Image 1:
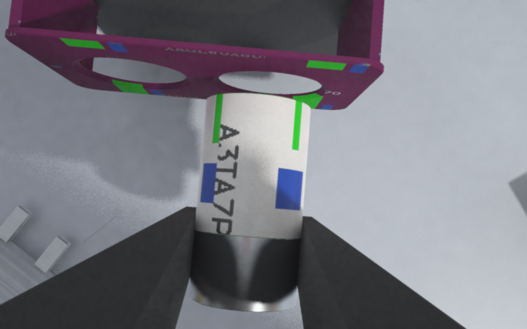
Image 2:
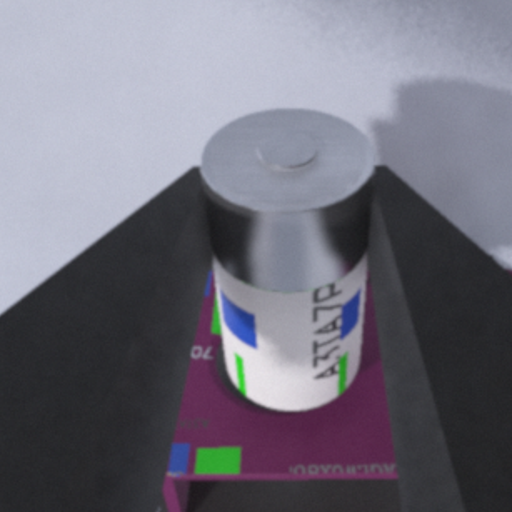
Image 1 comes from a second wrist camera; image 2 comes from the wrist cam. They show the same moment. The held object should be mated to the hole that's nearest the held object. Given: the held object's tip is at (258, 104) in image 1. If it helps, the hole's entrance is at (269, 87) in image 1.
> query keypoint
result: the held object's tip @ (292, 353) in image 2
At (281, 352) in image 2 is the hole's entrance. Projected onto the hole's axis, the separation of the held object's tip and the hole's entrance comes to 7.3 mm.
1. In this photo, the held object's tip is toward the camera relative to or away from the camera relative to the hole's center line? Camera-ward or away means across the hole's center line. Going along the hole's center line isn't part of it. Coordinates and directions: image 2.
Toward

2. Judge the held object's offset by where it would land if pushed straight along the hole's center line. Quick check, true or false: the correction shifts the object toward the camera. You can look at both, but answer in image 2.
False
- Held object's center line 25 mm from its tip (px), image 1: (252, 183)
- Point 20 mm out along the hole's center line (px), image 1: (264, 147)
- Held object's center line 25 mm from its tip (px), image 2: (291, 284)
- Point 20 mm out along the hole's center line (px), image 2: (278, 300)
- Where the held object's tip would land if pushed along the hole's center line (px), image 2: (293, 371)
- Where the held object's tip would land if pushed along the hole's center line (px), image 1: (260, 81)
